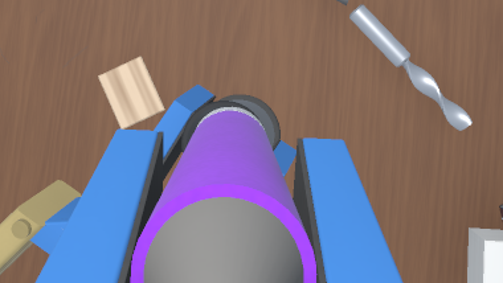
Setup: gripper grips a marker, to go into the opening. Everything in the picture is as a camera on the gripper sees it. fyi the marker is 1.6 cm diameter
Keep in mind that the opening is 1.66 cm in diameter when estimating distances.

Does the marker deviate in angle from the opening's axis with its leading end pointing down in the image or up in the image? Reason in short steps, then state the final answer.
Leading end at (230, 143)
50 mm back along its center line: (228, 183)
If it were straight, that would be at (196, 164)
The difference has a component of 18.8 px down in the image
At about 6.8 px/mm, that's 18.8 / 6.8 = 2.8 mm
Its rear end leans asin(2.8 / 50) = 3° that way, so its leading end points up in the image
Final answer: up
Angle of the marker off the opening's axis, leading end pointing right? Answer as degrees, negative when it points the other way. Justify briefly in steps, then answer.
Leading end at (230, 143)
50 mm back along its center line: (228, 183)
If it were straight, that would be at (196, 164)
The difference has a component of 32.0 px right
At about 6.69 px/mm, that's 32.0 / 6.69 = 4.8 mm
Its rear end leans asin(4.8 / 50) = 6° that way, so its leading end points left
Final answer: -6
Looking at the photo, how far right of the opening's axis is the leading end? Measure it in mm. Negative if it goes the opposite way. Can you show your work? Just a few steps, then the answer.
Leading end at (230, 143), opening at (223, 143)
Gap along the axis ≈ 5.0 mm
Pushed straight in, it lands at (232, 142)
Its miss has a component of 8.7 px right
Scale that way ≈ 4.52 px/mm
Offset = 8.7 / 4.52 = 1.9 mm
Final answer: 1.9
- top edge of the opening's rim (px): (223, 106)
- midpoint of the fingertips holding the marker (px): (227, 208)
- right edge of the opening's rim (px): (261, 143)
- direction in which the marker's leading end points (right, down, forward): [-0.01, 0.02, 1.00]
